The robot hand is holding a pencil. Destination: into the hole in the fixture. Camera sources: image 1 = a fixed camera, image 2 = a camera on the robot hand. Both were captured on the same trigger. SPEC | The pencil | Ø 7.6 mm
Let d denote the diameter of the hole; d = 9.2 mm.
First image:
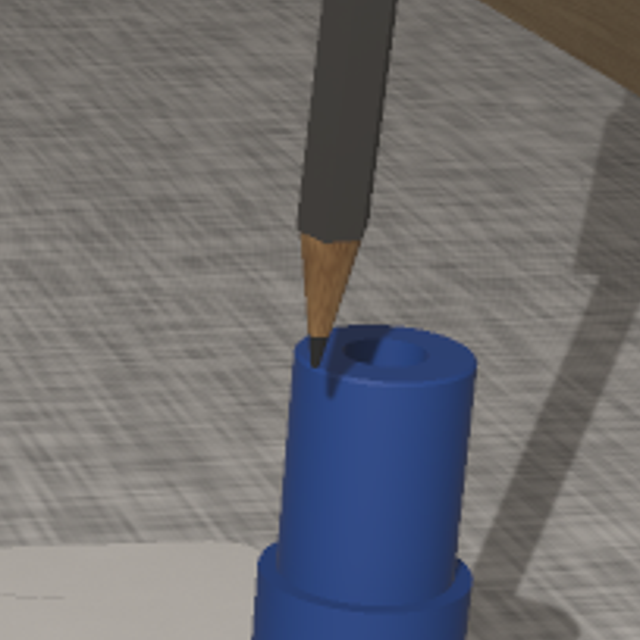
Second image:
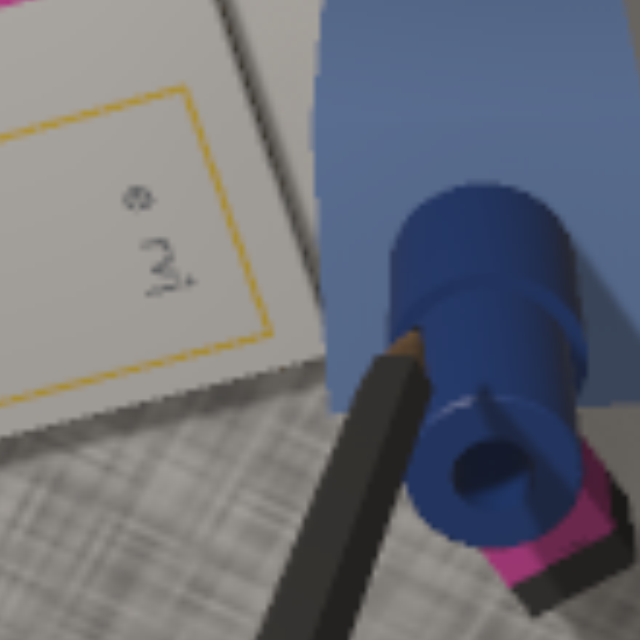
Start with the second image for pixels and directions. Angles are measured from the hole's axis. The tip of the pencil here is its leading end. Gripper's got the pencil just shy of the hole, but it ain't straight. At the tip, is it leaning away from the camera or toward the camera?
Away
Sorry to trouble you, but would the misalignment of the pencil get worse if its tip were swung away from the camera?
Yes
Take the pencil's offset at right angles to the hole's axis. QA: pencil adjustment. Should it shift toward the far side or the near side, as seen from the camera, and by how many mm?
Far side, 21 mm
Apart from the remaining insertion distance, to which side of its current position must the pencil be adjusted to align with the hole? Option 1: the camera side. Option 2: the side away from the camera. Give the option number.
2
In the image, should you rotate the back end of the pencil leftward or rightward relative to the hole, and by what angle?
Rightward, 7°
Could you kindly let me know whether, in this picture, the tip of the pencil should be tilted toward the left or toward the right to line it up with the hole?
The tip should be tilted toward the left.
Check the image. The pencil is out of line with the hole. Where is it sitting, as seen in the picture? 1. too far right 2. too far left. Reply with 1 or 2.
2
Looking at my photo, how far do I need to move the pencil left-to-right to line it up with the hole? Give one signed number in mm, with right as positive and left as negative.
+8 mm
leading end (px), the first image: (315, 366)
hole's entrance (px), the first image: (385, 352)
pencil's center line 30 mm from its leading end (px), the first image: (347, 100)
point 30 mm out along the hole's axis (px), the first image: (411, 84)
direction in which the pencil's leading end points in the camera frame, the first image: [0.02, 0.84, 0.55]
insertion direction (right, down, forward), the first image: [0.01, 0.92, 0.40]
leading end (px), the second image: (417, 327)
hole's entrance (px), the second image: (493, 475)
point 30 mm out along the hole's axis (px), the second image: (502, 630)
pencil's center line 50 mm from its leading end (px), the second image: (340, 536)
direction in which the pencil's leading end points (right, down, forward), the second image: [0.19, -0.37, 0.91]
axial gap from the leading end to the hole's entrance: 5 mm
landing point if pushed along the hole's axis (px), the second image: (417, 304)
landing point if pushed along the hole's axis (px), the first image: (310, 415)
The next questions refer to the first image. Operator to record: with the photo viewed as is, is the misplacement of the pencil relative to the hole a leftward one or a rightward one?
Leftward
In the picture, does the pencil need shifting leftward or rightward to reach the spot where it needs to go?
It needs shifting rightward.
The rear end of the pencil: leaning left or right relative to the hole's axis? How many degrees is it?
right, 2 degrees
